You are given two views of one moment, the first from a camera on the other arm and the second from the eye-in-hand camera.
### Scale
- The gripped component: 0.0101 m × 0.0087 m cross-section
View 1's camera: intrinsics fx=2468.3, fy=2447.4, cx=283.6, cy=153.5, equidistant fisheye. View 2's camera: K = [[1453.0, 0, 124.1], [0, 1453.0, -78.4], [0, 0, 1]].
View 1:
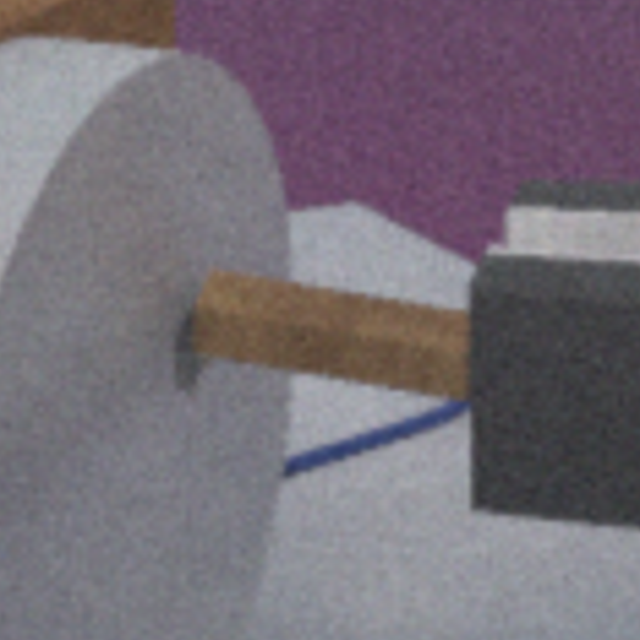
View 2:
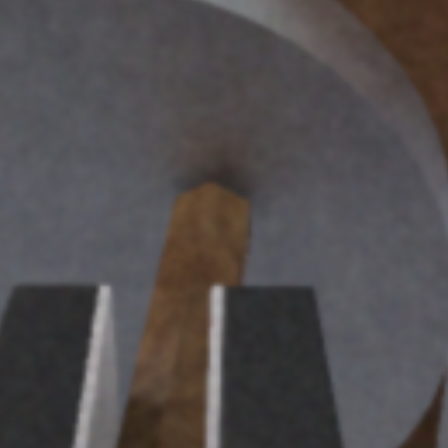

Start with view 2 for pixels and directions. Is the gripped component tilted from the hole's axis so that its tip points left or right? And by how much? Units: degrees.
0 degrees
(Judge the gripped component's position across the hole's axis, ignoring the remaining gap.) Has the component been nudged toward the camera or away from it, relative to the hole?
Toward it
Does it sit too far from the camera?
No.
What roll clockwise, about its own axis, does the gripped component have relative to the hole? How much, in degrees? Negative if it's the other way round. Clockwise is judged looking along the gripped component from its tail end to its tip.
-4
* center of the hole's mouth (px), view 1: (194, 347)
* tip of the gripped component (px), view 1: (211, 313)
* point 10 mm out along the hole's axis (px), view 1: (285, 362)
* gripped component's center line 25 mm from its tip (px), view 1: (443, 353)
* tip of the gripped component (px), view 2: (212, 216)
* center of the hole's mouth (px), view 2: (212, 235)
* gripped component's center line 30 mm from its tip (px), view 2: (176, 400)
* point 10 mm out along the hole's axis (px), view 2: (202, 288)
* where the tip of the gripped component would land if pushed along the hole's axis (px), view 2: (214, 208)
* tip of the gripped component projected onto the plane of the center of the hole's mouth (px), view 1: (195, 311)
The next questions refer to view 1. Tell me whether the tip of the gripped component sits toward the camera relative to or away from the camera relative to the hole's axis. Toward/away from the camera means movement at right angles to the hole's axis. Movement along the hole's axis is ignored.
toward
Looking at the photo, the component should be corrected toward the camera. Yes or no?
No
